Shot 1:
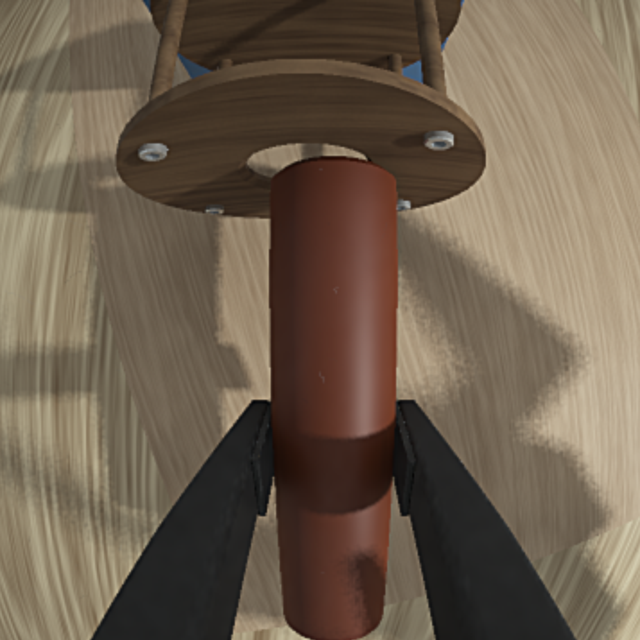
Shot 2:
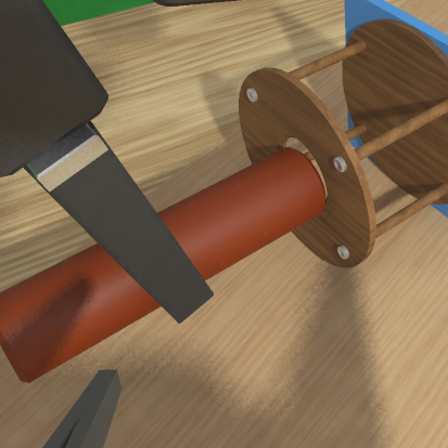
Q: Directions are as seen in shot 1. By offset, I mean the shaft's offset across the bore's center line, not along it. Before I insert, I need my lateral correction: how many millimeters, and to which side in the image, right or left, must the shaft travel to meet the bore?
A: 7 mm, left
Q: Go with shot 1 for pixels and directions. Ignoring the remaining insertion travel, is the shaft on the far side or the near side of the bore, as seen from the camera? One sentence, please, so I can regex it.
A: It is on the near side.
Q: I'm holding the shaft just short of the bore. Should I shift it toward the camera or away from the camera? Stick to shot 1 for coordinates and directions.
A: I should shift it away from the camera.
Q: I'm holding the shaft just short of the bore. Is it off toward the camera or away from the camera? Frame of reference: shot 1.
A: It's off toward the camera.
